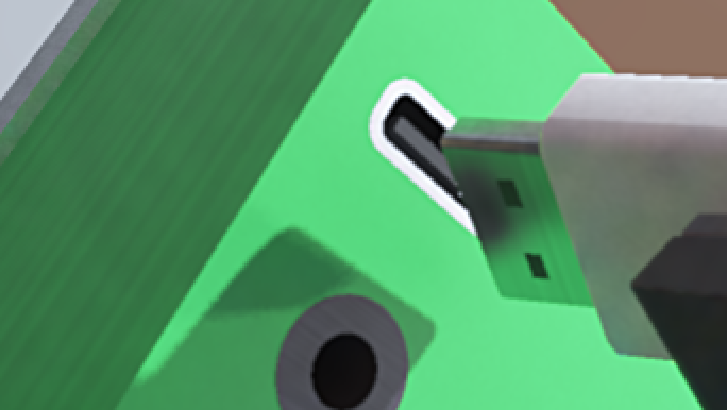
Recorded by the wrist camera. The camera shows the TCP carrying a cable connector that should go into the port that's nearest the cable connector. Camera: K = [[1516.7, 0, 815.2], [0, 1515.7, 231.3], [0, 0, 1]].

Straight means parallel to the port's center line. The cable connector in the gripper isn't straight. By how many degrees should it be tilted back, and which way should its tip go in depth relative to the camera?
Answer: 15.0°, tip away from the camera

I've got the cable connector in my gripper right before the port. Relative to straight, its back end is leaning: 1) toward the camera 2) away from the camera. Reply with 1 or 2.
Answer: 2

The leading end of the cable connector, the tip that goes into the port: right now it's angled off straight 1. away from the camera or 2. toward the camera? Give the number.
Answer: 2

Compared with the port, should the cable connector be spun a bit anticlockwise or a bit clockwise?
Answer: anticlockwise

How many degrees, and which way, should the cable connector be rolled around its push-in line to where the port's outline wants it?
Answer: 18.0° counterclockwise.

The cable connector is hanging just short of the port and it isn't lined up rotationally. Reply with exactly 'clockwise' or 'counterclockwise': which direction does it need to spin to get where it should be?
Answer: counterclockwise

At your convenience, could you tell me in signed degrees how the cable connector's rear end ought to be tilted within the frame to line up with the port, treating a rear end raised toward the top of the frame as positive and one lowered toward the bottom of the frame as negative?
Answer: +3.8°

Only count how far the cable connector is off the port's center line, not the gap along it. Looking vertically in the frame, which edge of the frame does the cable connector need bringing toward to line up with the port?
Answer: The top edge

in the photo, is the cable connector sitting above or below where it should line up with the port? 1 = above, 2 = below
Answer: 2

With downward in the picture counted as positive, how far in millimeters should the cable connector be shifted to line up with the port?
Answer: -3 mm

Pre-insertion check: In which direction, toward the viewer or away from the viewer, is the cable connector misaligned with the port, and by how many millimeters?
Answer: Toward the viewer, 2 mm
